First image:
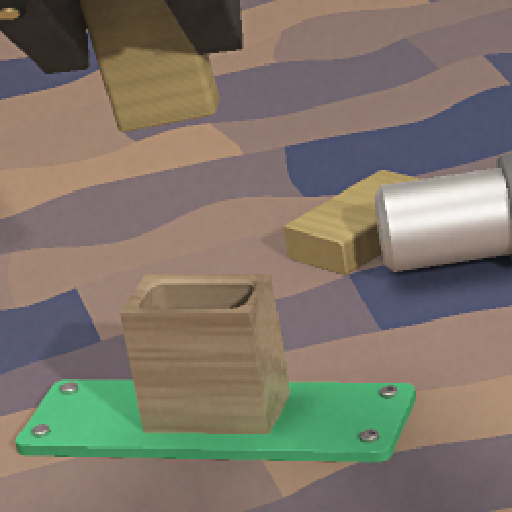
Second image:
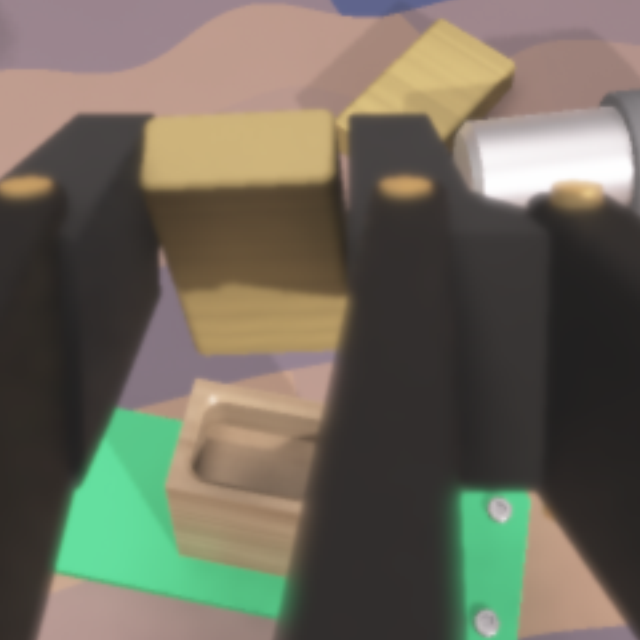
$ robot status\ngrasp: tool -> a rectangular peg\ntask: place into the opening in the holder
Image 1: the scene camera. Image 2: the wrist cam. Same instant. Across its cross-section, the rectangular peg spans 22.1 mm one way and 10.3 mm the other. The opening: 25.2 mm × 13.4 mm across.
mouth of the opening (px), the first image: [195, 293]
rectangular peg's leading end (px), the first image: [169, 115]
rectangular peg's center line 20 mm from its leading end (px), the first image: [144, 29]
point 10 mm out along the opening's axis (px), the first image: [188, 254]
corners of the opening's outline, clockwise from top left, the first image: [152, 279], [256, 279], [240, 307], [134, 307]
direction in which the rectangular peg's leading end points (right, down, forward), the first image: [0.21, 0.84, 0.50]
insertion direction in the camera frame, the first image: [0.11, 0.85, 0.52]
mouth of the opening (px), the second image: [272, 448]
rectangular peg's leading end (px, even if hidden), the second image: [277, 320]
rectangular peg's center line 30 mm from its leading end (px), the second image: [248, 194]
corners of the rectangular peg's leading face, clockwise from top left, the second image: [203, 293], [355, 287], [355, 348], [198, 354]
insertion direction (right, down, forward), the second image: [-0.03, 0.64, 0.77]
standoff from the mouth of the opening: 43.5 mm
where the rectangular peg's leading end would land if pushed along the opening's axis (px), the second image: [281, 450]
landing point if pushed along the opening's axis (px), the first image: [201, 293]
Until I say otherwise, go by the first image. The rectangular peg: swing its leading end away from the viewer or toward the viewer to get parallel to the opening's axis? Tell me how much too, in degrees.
away, 2 degrees
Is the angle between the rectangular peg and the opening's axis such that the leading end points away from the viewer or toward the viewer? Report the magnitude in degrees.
toward, 2 degrees
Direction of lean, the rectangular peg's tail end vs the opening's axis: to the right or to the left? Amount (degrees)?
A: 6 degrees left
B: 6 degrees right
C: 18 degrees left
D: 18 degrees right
A
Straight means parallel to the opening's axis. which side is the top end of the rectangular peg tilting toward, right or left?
left
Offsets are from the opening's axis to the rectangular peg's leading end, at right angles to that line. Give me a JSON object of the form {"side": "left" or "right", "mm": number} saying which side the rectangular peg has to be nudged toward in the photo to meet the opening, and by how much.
{"side": "left", "mm": 1.3}
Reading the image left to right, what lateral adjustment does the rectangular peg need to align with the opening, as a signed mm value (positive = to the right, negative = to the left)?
-1.3 mm
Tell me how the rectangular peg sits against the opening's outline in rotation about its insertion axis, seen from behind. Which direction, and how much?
Counterclockwise, 11 degrees
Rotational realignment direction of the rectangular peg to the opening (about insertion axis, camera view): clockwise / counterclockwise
clockwise
